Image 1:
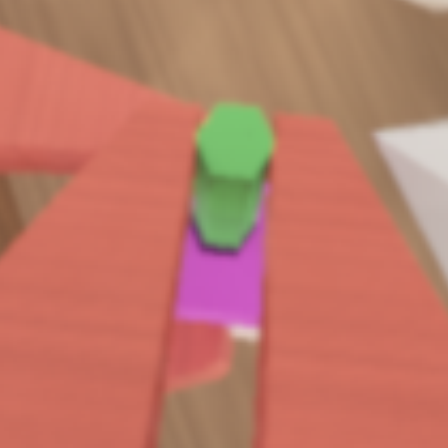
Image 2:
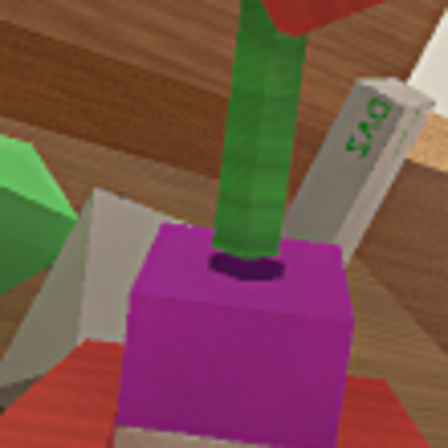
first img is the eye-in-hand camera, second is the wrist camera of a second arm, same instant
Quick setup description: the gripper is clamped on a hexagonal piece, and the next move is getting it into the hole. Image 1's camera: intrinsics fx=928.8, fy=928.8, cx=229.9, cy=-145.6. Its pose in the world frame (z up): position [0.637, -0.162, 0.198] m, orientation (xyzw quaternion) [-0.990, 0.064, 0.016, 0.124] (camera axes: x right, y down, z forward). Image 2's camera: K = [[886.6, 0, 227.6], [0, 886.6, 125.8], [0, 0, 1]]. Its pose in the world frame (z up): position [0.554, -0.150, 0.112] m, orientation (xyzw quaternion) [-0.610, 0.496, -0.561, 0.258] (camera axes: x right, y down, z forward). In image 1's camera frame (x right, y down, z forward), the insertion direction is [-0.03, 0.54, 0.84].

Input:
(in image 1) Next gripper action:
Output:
It's lined up and straight, so slide it straight in.
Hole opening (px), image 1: [221, 222]
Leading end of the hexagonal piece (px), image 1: [224, 216]
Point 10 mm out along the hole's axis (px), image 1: [223, 203]
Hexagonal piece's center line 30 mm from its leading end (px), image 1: [234, 145]
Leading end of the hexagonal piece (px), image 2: [245, 246]
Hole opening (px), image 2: [246, 266]
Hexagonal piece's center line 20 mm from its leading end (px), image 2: [272, 35]
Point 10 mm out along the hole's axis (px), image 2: [259, 164]
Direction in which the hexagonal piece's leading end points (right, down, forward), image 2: [-0.12, 0.98, 0.19]
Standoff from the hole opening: 1.9 mm
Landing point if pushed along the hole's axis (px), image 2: [243, 264]
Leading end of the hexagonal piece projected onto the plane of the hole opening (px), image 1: [224, 219]
